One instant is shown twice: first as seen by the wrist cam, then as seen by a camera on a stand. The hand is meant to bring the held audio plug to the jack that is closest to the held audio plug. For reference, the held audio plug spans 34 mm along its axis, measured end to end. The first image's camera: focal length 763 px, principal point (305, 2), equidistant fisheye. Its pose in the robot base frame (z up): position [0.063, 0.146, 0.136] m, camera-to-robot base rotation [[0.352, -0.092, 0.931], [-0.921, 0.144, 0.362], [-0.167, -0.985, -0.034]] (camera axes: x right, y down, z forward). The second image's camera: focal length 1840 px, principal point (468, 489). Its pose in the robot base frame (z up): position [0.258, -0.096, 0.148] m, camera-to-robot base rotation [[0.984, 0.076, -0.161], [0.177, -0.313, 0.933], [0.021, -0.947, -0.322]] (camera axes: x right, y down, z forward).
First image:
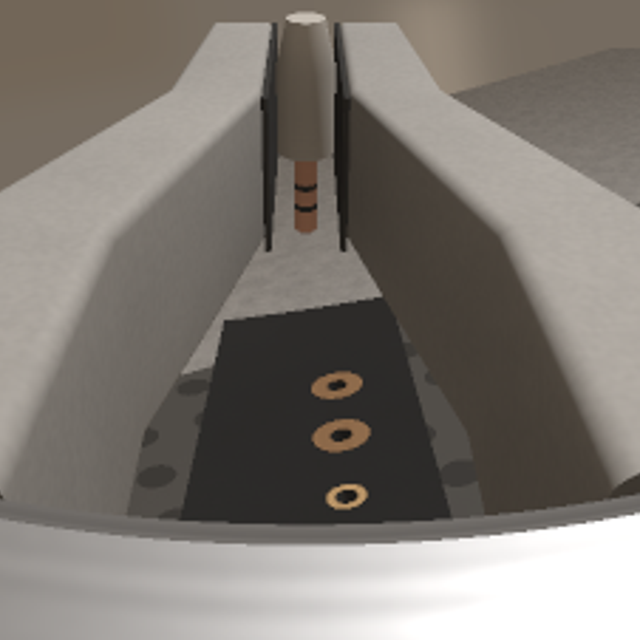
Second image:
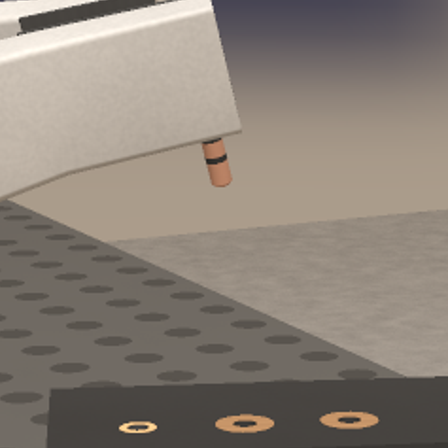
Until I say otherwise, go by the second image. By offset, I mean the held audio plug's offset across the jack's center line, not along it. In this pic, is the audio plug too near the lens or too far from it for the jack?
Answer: Too near
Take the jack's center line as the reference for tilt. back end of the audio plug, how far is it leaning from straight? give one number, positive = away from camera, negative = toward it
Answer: -10°
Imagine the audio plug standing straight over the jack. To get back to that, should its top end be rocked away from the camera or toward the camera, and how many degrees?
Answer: Away from the camera, 10 degrees.
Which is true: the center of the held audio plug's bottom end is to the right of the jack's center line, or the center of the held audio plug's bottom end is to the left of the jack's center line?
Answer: left
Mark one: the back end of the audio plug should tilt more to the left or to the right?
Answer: right
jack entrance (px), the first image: (341, 435)
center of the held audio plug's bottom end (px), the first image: (305, 229)
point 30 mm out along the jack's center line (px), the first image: (313, 287)
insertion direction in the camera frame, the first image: [0.17, 0.99, 0.03]
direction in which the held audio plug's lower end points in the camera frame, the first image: [0.00, 0.97, 0.25]
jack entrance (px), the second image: (244, 423)
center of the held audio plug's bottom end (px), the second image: (222, 184)
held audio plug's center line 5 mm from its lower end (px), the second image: (215, 155)
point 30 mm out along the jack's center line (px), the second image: (241, 250)
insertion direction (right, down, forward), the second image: [-0.02, 0.95, 0.32]
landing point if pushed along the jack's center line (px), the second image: (228, 425)
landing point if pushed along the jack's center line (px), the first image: (345, 443)
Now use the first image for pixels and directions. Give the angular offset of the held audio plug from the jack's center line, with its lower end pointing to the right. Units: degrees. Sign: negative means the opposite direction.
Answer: -9
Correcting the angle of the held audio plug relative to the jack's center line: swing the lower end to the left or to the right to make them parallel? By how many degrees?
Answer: 9° right
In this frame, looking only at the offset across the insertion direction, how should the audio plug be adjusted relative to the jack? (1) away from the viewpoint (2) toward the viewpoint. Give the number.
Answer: 1
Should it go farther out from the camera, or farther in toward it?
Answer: Farther out from the camera, 3.0 mm.
